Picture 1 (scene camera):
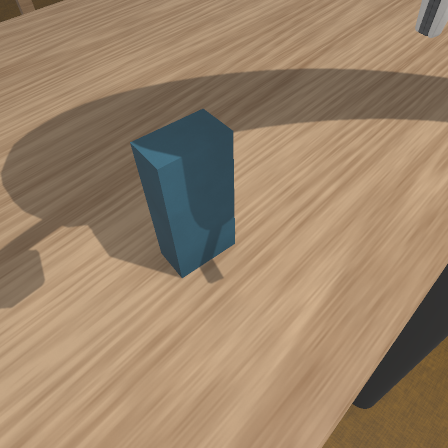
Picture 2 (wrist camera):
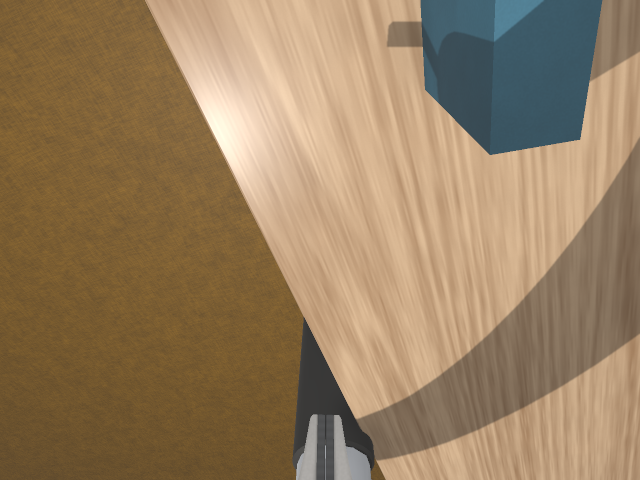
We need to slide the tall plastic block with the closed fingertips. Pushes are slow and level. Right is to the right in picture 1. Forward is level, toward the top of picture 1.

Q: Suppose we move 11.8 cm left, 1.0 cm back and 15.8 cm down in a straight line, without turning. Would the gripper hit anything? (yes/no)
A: yes
